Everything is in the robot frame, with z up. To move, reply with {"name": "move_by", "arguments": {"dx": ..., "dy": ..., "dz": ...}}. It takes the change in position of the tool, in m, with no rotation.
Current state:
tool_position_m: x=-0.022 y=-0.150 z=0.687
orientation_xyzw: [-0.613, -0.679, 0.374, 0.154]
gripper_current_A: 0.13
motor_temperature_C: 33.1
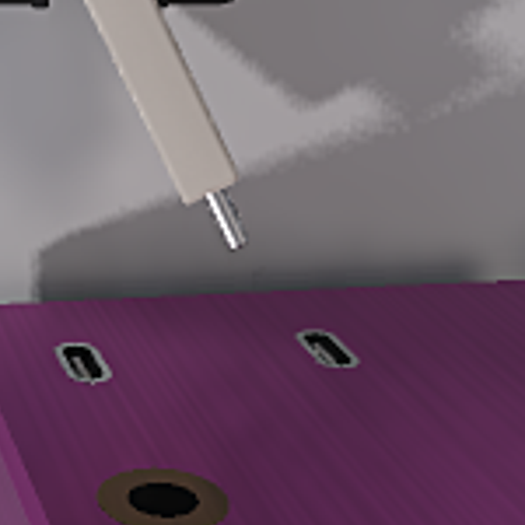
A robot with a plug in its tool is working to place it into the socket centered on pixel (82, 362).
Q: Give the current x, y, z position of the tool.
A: x=-0.022 y=-0.150 z=0.687
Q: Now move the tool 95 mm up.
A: {"name": "move_by", "arguments": {"dx": 0.000, "dy": 0.000, "dz": 0.095}}
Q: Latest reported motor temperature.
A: 33.1 C
